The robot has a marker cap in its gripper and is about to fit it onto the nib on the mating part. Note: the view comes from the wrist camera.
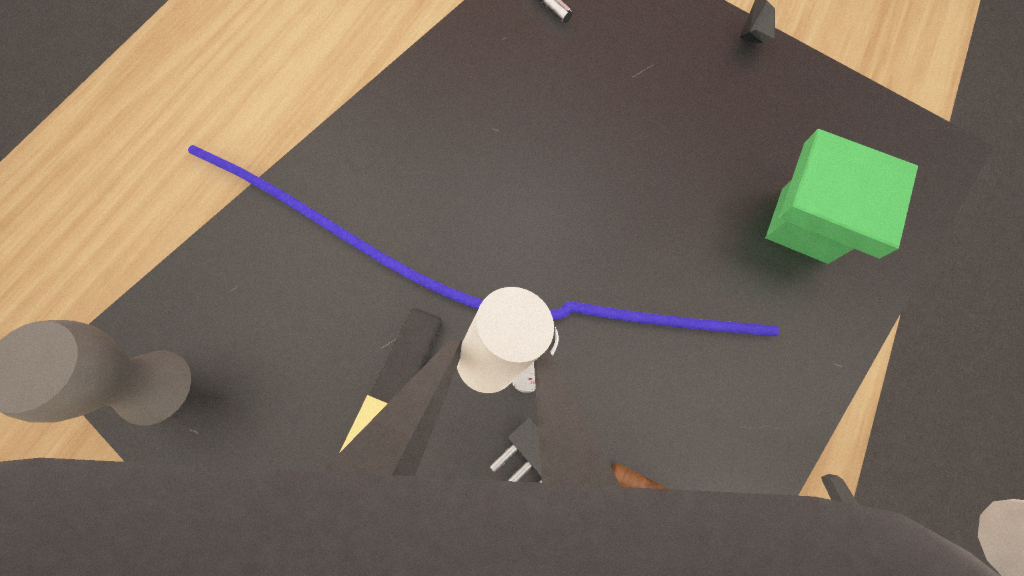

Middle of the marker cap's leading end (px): (487,362)
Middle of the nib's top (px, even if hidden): (537,326)
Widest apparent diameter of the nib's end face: 13 px
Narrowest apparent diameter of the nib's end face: 13 px
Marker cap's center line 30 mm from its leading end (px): (509,332)
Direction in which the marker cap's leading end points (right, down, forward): [-0.25, 0.40, 0.88]
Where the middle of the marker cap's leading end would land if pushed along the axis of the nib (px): (488,366)
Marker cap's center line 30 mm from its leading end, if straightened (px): (481,341)
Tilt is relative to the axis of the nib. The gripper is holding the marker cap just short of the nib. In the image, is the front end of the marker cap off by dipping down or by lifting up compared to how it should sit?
down
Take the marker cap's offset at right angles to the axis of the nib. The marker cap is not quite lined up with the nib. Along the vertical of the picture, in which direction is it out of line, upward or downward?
Downward
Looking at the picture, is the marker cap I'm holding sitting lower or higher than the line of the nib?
lower
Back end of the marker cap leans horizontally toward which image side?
Right
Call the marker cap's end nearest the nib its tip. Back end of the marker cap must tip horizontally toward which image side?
Left
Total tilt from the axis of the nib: 15°
